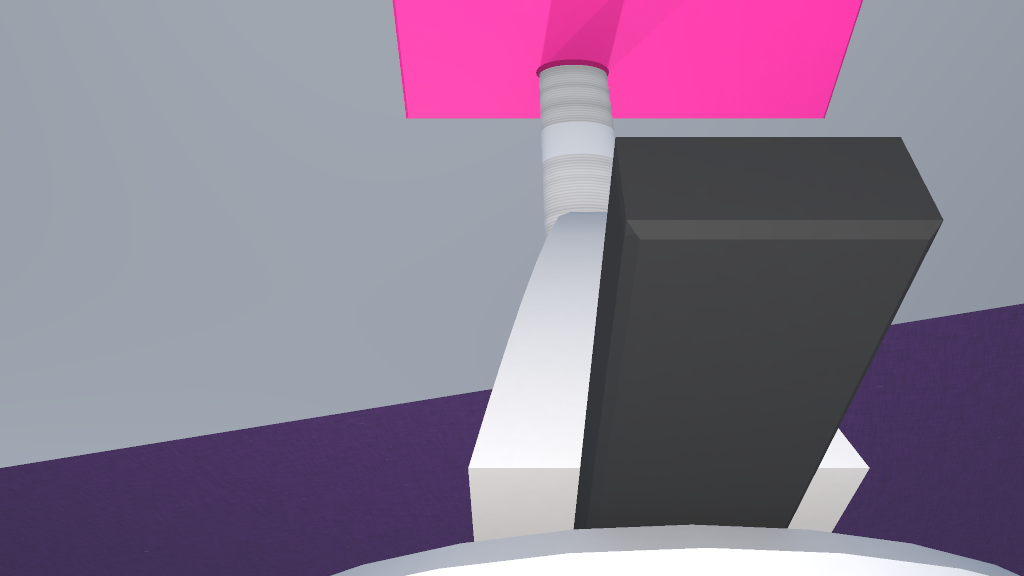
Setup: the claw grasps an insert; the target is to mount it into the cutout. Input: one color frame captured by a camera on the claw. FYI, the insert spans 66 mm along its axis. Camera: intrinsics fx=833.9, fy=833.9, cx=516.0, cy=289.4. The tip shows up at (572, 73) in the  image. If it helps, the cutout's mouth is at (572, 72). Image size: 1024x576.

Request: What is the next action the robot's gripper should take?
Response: It's lined up and straight, so push it straight in.

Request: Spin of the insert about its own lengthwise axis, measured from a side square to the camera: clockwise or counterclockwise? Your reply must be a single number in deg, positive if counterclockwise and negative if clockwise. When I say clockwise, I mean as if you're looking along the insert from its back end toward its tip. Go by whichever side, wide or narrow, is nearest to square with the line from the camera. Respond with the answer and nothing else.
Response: -7
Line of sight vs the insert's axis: 33°
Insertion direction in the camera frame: [0.00, -0.73, 0.68]
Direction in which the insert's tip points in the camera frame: [0.00, -0.73, 0.68]

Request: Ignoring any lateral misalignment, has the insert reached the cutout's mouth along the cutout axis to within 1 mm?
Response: Yes
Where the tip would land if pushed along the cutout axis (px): (572, 72)
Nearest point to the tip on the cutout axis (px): (572, 73)
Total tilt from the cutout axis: 0°
